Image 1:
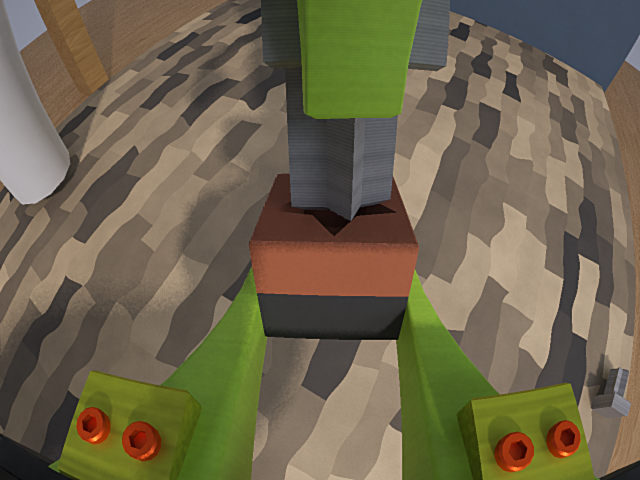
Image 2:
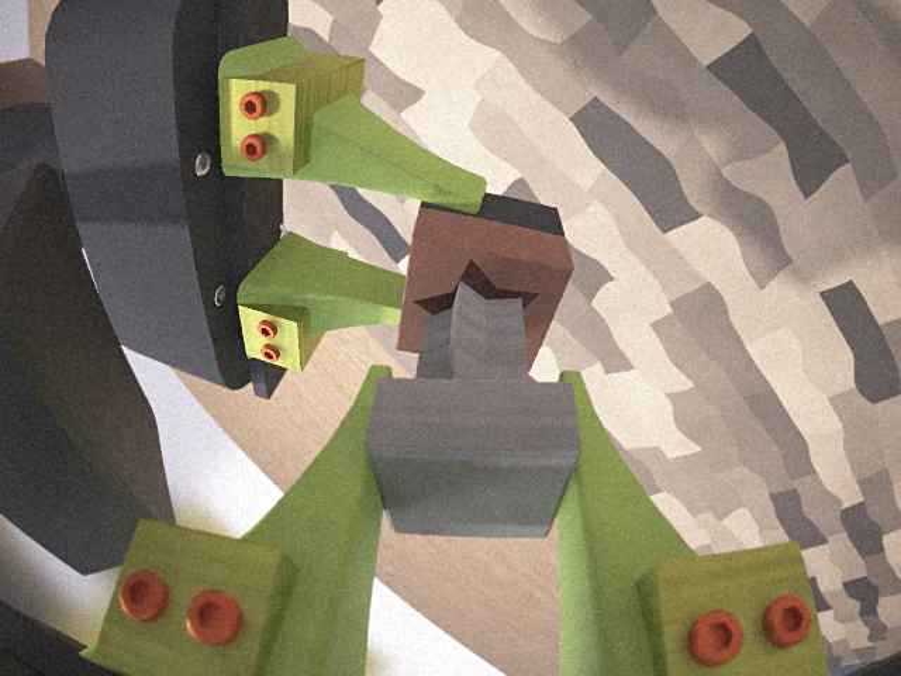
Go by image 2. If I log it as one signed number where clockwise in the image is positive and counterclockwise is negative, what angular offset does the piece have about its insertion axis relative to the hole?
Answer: -11°
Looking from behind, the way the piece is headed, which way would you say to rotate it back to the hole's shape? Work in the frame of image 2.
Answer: Clockwise.
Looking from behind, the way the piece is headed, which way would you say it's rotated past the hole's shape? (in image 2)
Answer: Counterclockwise.
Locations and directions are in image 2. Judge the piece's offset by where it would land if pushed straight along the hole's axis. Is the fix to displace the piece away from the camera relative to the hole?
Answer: No
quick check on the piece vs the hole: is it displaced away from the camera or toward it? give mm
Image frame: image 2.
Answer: away from the camera, 0.8 mm
